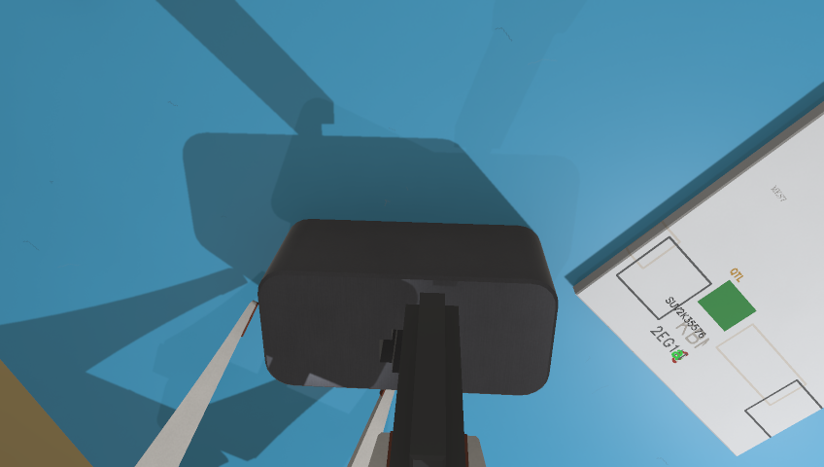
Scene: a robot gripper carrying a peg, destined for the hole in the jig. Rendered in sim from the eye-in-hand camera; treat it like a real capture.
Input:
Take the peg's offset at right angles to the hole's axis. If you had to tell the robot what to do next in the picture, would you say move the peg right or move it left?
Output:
I'd say move it left.

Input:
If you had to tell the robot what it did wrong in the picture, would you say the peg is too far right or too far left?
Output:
I'd say it's too far right.

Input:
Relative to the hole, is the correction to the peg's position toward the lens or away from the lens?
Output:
Away from the lens

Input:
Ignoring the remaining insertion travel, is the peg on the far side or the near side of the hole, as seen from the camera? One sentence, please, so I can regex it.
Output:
It is on the near side.
